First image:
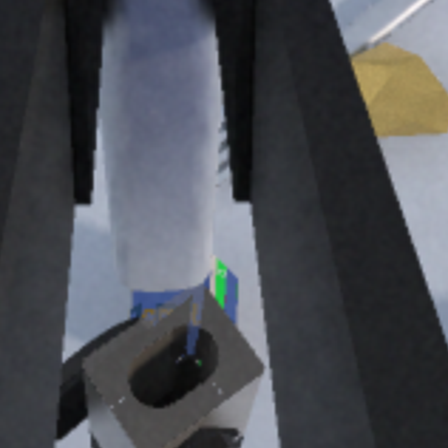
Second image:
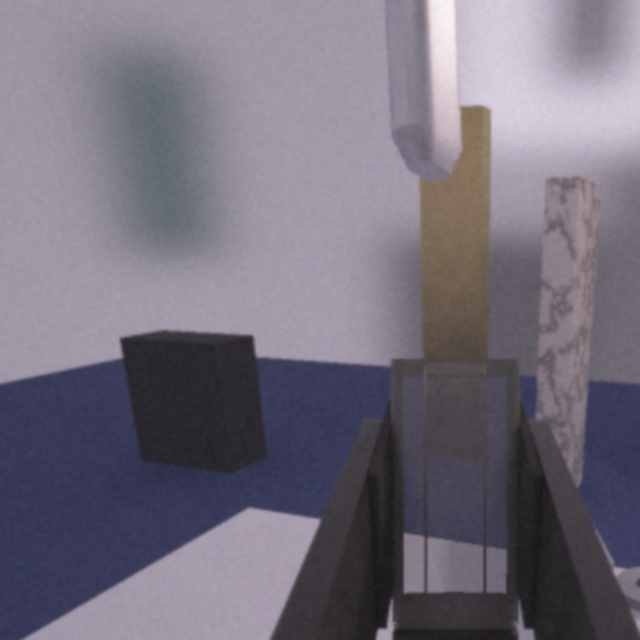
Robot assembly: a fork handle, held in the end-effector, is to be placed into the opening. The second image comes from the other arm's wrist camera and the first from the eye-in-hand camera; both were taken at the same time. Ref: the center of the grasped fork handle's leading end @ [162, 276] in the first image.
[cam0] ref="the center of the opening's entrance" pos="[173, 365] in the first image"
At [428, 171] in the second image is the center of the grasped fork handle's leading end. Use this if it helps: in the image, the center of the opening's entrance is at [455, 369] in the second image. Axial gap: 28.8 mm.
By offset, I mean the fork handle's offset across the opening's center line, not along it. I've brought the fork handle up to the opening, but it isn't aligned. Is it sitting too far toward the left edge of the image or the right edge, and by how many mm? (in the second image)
The left edge, 3.9 mm
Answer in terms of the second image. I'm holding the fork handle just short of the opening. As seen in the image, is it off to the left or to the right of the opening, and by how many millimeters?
To the left, 3.9 mm
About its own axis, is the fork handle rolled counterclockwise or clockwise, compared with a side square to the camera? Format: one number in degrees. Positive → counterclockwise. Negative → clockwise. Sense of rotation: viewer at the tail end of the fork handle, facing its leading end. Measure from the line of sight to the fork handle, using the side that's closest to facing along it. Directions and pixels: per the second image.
-33
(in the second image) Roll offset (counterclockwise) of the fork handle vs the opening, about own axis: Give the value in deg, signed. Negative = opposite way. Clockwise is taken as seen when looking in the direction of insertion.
-32
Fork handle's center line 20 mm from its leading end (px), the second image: [422, 30]
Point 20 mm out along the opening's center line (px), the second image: [455, 232]
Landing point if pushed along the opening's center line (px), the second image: [429, 369]
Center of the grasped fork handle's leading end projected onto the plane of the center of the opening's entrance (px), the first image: [158, 344]
